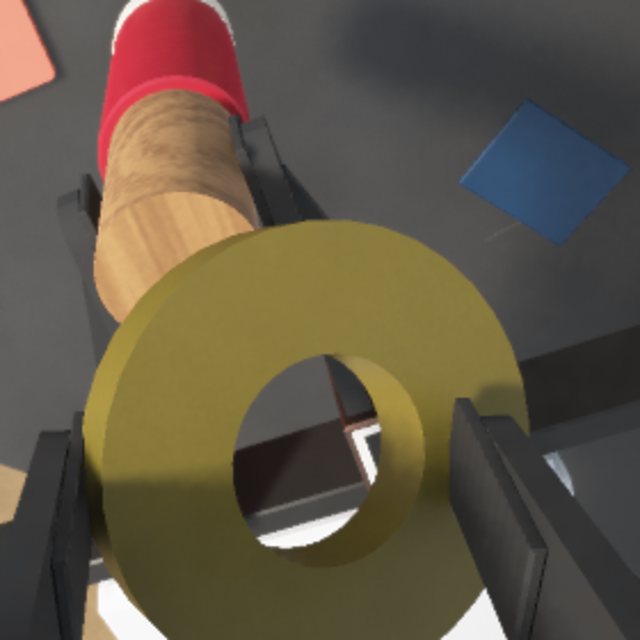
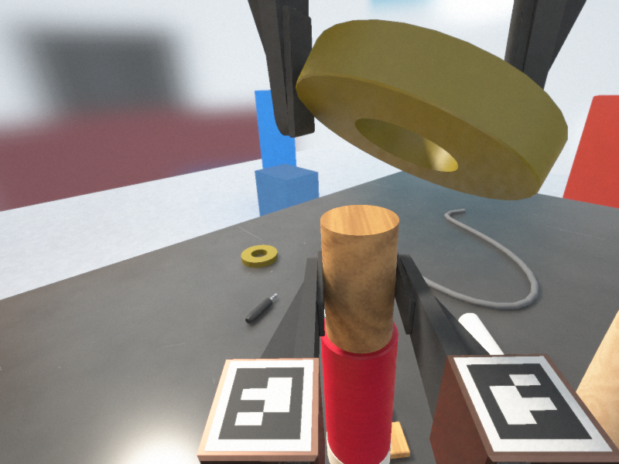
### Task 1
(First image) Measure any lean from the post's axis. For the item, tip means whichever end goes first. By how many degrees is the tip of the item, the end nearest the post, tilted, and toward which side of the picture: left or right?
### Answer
23° to the left
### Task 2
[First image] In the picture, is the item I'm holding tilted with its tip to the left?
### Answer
Yes
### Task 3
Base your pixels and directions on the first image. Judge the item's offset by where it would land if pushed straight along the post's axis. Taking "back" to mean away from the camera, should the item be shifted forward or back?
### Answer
forward
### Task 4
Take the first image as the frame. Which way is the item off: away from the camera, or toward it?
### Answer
away
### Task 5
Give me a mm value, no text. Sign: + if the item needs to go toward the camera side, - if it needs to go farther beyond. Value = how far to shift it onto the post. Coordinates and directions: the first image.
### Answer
12.5
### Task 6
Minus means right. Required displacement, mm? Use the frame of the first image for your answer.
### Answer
11.2 mm
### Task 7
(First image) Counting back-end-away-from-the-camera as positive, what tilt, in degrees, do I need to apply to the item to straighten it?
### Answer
27 degrees
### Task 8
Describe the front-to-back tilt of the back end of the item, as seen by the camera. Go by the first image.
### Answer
Leaning toward the camera
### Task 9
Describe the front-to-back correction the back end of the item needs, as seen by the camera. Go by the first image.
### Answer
Leaning away from the camera
